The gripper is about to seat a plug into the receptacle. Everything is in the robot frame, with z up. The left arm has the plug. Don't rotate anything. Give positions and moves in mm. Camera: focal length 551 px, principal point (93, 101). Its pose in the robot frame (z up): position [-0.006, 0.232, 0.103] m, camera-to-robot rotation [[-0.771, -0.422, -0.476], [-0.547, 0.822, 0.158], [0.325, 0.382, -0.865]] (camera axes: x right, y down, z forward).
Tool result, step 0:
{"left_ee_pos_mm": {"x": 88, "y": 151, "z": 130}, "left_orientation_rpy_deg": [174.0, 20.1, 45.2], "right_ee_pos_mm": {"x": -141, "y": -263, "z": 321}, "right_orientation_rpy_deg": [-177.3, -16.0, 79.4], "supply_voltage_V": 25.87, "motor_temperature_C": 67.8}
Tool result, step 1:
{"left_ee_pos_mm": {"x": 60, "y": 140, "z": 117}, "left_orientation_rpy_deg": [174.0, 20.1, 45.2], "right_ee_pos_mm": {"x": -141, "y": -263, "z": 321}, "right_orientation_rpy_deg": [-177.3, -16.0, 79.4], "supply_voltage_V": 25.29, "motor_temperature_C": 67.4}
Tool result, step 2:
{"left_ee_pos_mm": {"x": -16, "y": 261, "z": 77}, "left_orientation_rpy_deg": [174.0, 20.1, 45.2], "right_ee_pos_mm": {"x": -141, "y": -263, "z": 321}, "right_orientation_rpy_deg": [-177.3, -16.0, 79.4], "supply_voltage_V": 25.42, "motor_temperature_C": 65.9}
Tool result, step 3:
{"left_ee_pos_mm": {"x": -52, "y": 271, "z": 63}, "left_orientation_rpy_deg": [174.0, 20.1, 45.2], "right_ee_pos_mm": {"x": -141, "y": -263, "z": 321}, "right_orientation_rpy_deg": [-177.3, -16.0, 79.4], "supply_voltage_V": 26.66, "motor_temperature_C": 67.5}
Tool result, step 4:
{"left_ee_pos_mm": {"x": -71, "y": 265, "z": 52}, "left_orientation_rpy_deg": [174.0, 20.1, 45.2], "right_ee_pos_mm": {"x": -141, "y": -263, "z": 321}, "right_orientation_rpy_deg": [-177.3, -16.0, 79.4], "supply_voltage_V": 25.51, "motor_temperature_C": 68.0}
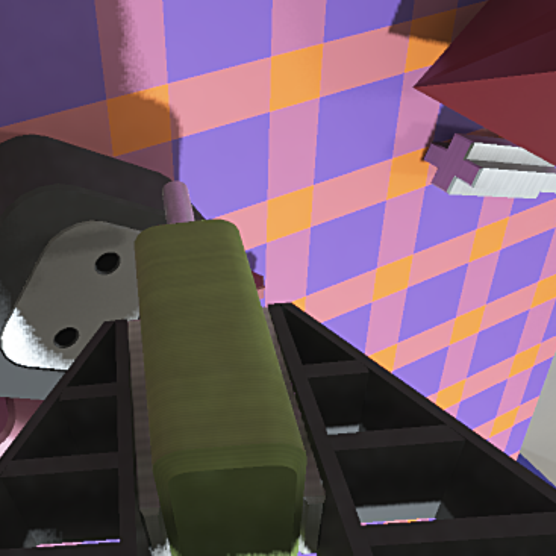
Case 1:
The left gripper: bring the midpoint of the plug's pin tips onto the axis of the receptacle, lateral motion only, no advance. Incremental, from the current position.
{"x": 0, "y": 26, "z": 0}

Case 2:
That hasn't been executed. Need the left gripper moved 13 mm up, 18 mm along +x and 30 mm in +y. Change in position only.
{"x": 18, "y": 30, "z": 13}
